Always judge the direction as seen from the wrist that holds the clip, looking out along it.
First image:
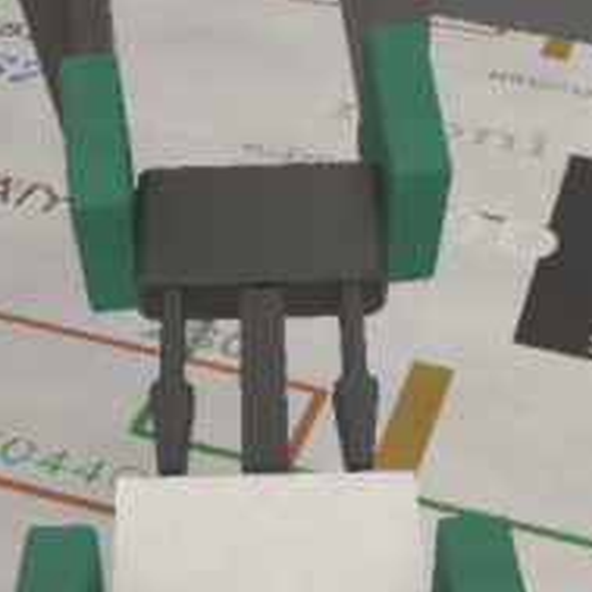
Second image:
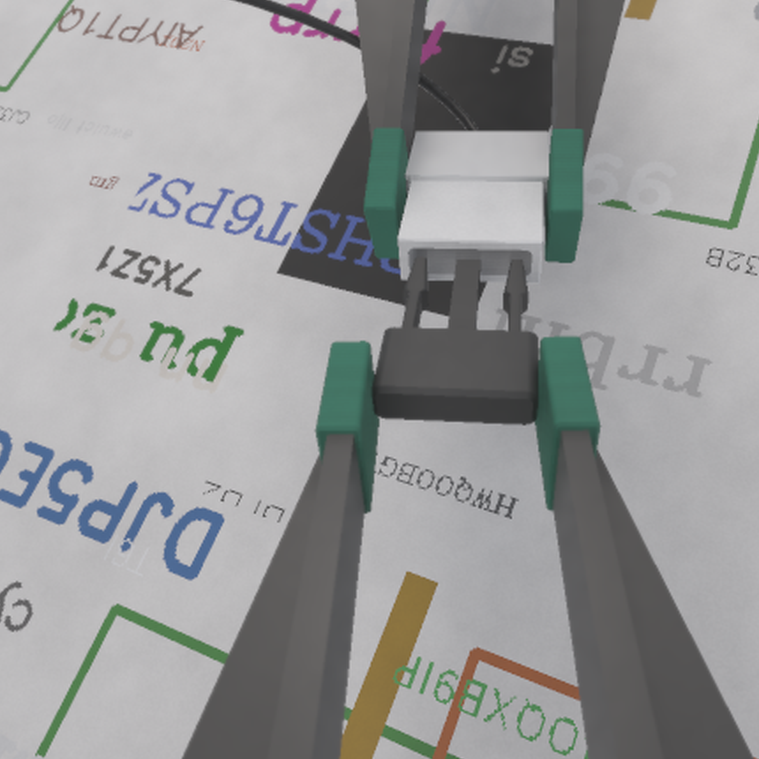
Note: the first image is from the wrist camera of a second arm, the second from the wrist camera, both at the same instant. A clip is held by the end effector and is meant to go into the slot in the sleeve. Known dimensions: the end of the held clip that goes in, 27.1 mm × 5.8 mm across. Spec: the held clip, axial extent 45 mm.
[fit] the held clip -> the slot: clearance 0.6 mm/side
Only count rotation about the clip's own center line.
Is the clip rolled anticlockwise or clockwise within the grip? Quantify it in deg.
0°
